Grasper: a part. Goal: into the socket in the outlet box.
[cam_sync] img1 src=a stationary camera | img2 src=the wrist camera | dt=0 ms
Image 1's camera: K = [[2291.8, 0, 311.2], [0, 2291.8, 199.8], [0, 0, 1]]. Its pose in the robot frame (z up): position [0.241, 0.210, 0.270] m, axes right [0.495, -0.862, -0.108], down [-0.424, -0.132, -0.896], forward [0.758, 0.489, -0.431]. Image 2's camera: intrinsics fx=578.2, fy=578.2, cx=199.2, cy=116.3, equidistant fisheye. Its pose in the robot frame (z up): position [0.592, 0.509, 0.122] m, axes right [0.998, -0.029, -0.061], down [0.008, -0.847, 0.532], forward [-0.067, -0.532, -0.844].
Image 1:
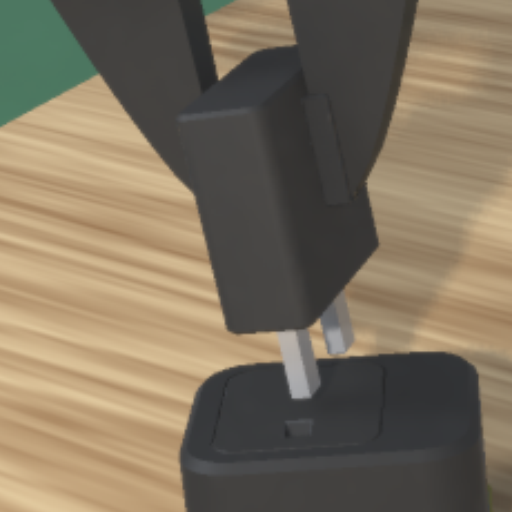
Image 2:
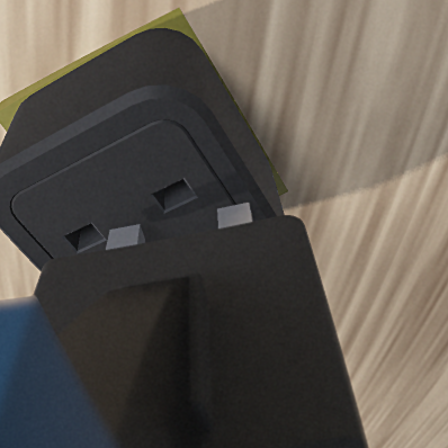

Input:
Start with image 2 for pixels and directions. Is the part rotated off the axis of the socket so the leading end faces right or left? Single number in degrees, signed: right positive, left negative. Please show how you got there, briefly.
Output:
Leading end at (180, 223)
10 mm back along its center line: (179, 253)
If it were straight, that would be at (182, 257)
The difference has a component of 2.8 px left
At about 5.41 px/mm, that's 2.8 / 5.41 = 0.5 mm
Its rear end leans asin(0.5 / 10) = 3° that way, so its leading end points right
=> 3

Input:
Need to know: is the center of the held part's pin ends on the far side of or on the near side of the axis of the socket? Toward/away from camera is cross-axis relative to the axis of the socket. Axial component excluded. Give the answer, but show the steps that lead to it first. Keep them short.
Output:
Image 2: leading end at (180, 223), socket at (127, 218)
Image 1: leading end at (325, 371), socket at (301, 405)
Let g be the gap along the axis, d the offset away from image 2's camera, and s the offset to the right in image 2
s ≈ 10.8 mm
In image 2 it looks 0.3 mm out along the axis: 0.62 g + 0.78 d - 0.06 s = 0.3
In image 1 it looks 6.5 mm out along the axis: 0.92 g - 0.24 d + 0.31 s = 6.5
Solving: g = 3.1 mm, d = -1.2 mm
=> near side

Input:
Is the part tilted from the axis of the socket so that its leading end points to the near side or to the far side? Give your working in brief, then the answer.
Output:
Leading end at (180, 223)
10 mm back along its center line: (179, 253)
If it were straight, that would be at (182, 257)
The difference has a component of 4.0 px to the near side
At about 3.98 px/mm, that's 4.0 / 3.98 = 1.0 mm
Its rear end leans asin(1.0 / 10) = 6° that way, so its leading end points to the far side
=> far side

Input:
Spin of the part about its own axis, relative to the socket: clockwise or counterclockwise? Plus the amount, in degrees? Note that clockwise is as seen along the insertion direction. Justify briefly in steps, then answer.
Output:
Across its leading end, its midline runs from (113, 236) to (250, 209)
Matched to the socket, that would run from (121, 251) to (244, 193)
So it's rolled about 16° clockwise
=> clockwise, 16°

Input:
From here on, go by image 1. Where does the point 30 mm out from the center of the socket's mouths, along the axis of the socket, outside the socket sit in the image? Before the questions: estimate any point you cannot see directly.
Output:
(285, 265)

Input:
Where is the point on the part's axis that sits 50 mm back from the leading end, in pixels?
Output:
(271, 139)

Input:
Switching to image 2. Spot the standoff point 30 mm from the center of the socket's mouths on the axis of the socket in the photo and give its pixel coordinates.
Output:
(120, 330)

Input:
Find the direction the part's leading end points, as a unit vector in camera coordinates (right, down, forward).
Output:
[-0.01, -0.38, 0.92]

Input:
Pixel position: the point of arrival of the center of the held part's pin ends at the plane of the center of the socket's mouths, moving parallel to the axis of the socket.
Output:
(180, 214)

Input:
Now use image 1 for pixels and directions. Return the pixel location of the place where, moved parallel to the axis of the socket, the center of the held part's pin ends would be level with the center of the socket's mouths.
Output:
(326, 385)
